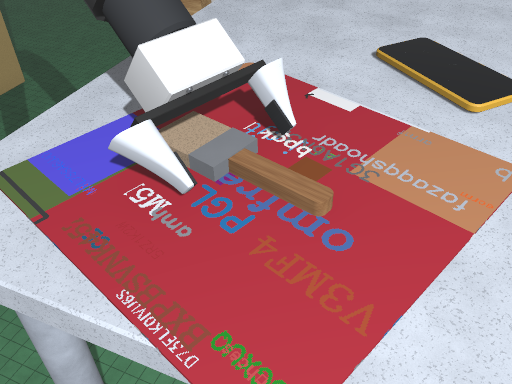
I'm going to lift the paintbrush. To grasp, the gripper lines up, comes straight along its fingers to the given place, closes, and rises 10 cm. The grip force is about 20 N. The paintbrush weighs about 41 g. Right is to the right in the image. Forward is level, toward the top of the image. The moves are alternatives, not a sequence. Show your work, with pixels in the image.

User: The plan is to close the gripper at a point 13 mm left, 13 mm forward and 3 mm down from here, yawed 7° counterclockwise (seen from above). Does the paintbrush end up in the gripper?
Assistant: Open fingertips: [182, 181] and [264, 123]
Their height above the table: 11 mm
Way in: clear.
The fingers overlap it by 12 mm from their tips.
Width at the pads: 48 mm
Once gripped, the pads press on it head-on.
Weight: about 41 g
Center of mass: [228, 155]
The pads can hold that.
Answer: Yes

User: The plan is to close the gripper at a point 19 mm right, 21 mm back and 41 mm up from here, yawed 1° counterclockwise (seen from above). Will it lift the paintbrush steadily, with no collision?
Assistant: Open fingertips: [216, 153] and [316, 96]
Their height above the table: 54 mm
Way in: clear.
Between the pads: nothing. They close 48 mm to the side of it.
Answer: No.

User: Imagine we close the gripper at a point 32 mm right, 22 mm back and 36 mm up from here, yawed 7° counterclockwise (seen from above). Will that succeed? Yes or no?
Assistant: Open fingertips: [245, 164] and [329, 100]
Their height above the table: 50 mm
Way in: clear.
Between the pads: nothing. They close 42 mm to the side of it.
Answer: No

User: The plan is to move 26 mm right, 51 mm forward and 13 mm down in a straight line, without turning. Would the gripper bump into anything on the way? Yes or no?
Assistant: Path of the gripper's tip: [243, 157] to [277, 134]
Height above the table: 13 mm to 0 mm
After 25 mm, a finger hits the paintbrush at [197, 158].
Answer: Yes

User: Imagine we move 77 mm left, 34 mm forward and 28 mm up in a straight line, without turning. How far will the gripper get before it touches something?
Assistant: Path of the gripper's tip: [243, 157] to [140, 101]
Height above the table: 13 mm to 42 mm
Nothing is in the way.
Answer: All the way
